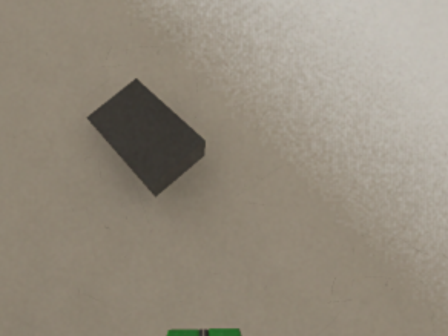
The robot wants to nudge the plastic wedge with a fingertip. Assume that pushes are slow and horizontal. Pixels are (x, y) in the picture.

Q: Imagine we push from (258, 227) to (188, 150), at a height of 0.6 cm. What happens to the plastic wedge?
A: It slides, and turns counterclockwise by about 10° (seen from above).
